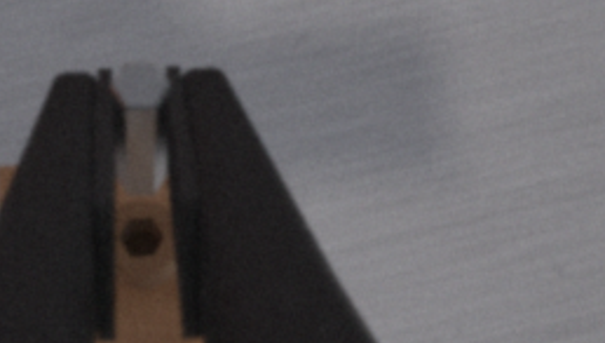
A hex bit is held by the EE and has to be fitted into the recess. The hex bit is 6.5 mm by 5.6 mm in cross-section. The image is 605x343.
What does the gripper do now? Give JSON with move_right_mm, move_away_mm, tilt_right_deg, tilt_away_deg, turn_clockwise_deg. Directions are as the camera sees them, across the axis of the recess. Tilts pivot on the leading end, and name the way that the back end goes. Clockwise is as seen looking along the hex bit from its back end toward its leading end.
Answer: {"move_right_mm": 0.0, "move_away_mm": 0.0, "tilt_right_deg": 0, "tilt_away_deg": 0, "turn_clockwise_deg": 0}
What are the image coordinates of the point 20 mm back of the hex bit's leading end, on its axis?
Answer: x=140, y=120
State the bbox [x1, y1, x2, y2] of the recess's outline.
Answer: [119, 217, 163, 256]
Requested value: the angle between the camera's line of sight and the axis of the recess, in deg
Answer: 16°
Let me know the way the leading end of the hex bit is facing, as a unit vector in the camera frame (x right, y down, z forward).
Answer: [0.05, 0.29, 0.96]
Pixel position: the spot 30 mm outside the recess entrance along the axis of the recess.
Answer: x=140, y=172
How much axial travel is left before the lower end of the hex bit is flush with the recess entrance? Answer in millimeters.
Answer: 28.5 mm
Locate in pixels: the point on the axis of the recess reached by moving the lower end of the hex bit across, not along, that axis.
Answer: x=140, y=176
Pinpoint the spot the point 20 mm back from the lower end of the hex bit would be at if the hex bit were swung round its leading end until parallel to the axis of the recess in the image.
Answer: x=140, y=121
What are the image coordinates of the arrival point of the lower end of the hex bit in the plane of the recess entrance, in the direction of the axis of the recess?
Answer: x=141, y=237
